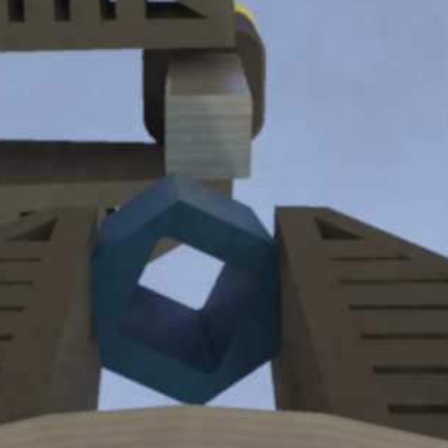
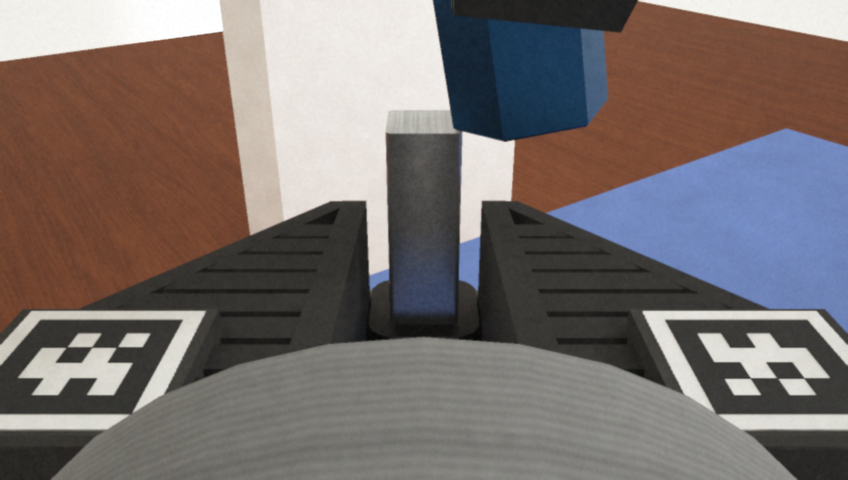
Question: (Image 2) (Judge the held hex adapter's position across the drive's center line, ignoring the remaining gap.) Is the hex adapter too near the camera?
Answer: Yes

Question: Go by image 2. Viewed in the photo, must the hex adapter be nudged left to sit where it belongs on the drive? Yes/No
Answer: Yes

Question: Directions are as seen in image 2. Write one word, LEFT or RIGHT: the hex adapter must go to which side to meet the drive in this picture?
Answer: LEFT

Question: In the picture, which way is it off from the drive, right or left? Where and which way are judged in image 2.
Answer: right

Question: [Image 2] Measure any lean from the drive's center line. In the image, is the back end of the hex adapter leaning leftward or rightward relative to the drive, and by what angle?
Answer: Leftward, 10°

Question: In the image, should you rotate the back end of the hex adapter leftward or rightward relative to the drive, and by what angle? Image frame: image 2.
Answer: Rightward, 10°

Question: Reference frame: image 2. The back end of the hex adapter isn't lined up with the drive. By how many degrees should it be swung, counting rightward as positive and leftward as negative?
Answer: +10°
